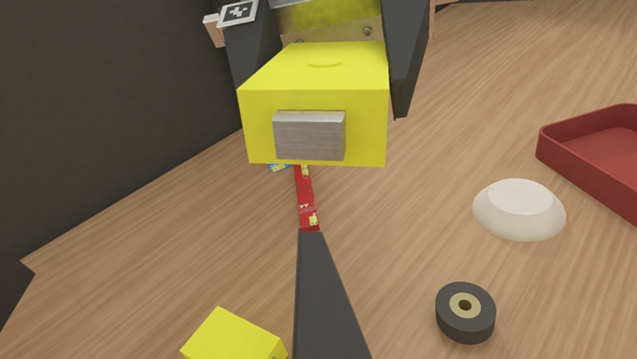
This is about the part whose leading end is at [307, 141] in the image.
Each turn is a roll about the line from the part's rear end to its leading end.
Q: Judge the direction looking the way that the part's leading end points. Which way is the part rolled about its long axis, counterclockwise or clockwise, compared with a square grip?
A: Counterclockwise
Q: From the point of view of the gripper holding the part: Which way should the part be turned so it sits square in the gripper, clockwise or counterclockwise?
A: Clockwise
